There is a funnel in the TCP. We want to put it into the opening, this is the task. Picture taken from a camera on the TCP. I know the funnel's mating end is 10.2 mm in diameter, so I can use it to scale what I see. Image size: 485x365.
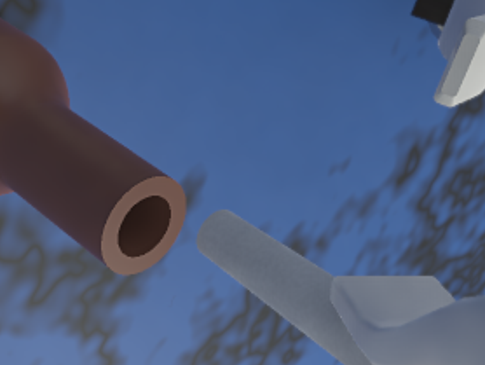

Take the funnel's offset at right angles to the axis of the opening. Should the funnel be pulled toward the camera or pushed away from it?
pulled
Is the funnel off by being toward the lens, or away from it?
Away from the lens, 1 mm.
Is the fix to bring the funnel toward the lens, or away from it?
Toward the lens, 1 mm.
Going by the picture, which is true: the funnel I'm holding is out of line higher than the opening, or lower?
higher
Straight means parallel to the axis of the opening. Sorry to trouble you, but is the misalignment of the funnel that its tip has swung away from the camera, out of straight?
Yes
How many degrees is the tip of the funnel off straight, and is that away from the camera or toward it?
4.1°, away from the camera
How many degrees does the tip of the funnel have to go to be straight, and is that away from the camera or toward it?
4.1°, toward the camera
